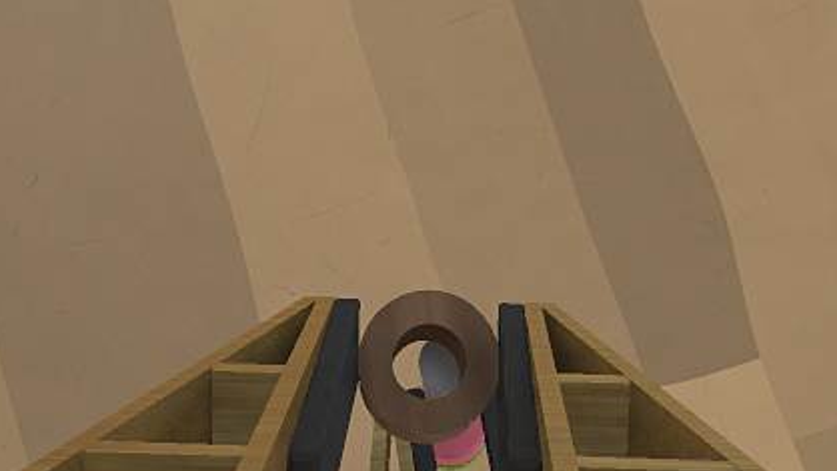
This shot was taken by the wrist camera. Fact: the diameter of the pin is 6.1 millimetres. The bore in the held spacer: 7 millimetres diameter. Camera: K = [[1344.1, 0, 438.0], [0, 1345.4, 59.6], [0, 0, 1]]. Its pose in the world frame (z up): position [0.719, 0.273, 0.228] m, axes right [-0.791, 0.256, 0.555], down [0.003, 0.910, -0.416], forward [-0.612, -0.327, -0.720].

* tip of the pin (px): (448, 362)
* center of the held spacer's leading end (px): (425, 375)
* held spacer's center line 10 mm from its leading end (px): (429, 361)
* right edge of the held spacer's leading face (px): (491, 375)
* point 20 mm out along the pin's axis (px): (447, 333)
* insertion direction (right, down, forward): [0.01, 0.34, 0.94]
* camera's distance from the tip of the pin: 14.2 cm
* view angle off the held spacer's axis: 8°
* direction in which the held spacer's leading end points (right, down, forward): [-0.05, 0.35, 0.93]
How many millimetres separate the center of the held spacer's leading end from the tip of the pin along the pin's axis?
Can't tell exactly from nearly end-on: roughly 0 to 10 mm. A side view would help.
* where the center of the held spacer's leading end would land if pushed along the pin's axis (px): (425, 378)
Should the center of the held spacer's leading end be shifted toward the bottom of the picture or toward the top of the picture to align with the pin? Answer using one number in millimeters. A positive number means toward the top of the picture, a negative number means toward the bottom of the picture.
1.7
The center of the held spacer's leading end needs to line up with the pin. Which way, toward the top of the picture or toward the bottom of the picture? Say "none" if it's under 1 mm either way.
up
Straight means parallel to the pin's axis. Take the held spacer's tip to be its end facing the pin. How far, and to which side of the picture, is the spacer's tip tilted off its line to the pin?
3° to the left
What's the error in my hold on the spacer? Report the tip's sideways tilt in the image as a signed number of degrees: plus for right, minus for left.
-3°
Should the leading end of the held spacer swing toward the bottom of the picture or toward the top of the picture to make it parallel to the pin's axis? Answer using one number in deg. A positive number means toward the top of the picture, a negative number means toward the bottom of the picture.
1
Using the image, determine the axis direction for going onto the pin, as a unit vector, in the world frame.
[-0.58, 0.00, -0.81]
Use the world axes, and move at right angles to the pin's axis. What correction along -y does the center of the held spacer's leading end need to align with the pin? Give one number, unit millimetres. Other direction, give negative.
1.0
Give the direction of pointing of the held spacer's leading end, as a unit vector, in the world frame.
[-0.53, 0.00, -0.85]
